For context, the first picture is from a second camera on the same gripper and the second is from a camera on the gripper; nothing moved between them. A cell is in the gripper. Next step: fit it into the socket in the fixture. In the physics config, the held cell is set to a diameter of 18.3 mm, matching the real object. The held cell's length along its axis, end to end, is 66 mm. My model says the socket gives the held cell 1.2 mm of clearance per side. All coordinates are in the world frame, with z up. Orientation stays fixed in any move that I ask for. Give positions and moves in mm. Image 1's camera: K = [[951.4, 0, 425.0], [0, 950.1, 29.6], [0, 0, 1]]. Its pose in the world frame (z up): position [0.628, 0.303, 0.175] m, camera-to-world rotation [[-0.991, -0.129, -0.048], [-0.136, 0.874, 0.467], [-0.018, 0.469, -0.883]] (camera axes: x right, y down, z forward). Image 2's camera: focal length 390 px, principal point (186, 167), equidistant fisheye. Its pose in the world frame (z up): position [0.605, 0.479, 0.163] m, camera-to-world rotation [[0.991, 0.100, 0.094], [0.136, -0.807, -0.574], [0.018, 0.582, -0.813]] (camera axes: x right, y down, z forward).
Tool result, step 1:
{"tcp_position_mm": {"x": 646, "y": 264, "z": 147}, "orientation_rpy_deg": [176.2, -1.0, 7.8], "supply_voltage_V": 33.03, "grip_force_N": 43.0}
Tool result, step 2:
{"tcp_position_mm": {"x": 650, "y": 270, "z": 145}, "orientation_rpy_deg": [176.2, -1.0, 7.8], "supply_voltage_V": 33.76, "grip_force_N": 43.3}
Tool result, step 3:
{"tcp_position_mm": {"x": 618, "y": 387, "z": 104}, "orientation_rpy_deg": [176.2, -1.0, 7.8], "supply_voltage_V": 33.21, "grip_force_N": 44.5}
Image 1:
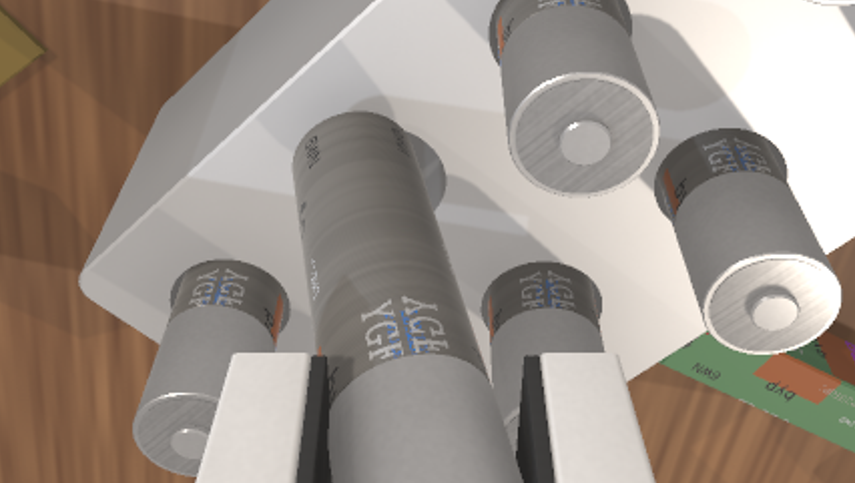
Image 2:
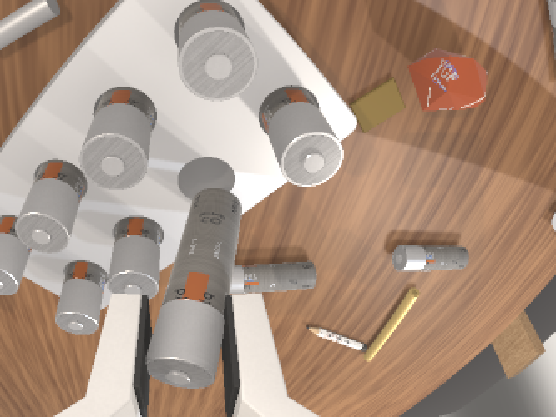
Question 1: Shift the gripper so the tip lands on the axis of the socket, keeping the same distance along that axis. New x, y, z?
{"x": 613, "y": 394, "z": 104}
